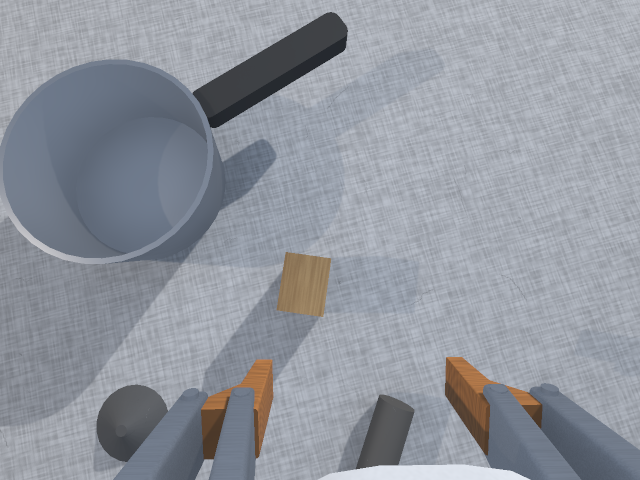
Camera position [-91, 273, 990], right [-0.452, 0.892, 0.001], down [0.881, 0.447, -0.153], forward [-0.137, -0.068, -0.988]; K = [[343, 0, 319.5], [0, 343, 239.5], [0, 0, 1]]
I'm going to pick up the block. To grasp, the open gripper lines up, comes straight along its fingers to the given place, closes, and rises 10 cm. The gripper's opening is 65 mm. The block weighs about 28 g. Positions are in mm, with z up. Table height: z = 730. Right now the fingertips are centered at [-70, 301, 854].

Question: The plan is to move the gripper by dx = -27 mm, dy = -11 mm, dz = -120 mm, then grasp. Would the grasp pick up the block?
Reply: No.
